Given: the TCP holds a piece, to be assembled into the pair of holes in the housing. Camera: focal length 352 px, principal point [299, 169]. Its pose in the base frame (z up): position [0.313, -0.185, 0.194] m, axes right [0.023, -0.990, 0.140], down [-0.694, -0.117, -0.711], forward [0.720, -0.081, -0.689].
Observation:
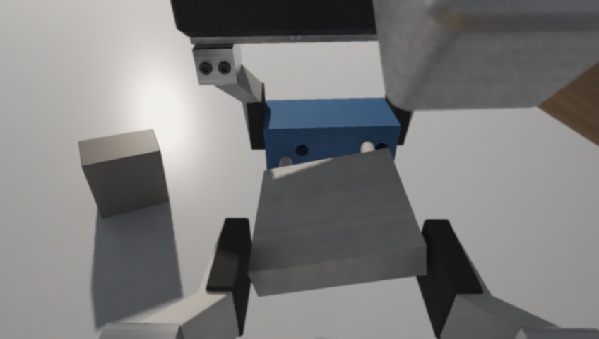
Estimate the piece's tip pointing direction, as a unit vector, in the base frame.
[0.99, -0.01, -0.17]
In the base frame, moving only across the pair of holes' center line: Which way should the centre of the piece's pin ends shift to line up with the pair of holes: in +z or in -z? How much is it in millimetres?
+z, 1 mm
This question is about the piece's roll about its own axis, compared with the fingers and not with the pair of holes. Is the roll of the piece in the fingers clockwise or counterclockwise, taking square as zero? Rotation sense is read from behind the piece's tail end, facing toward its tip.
counterclockwise
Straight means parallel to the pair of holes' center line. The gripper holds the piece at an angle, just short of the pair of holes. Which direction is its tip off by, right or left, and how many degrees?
Right, 3 degrees
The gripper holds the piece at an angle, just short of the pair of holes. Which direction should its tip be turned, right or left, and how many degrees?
Left, 3 degrees
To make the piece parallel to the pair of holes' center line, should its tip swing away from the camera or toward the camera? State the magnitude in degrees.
toward, 1 degree
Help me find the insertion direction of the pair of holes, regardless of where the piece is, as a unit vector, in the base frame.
[0.98, 0.05, -0.17]
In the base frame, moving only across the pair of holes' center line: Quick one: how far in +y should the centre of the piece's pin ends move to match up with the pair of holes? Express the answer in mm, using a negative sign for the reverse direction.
-8
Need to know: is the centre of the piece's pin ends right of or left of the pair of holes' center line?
left
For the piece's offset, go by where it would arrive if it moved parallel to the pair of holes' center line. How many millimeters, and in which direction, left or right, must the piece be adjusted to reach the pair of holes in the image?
8 mm, right
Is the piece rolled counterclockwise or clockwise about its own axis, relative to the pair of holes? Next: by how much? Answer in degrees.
counterclockwise, 13 degrees
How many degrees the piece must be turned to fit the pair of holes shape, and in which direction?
13° clockwise
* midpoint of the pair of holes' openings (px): [341, 149]
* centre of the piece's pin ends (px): [325, 154]
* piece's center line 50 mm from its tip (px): [332, 226]
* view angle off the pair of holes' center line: 33 degrees
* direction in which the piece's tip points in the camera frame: [0.01, -0.56, 0.83]
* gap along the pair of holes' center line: 4 mm
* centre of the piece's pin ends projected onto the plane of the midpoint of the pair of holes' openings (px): [325, 150]
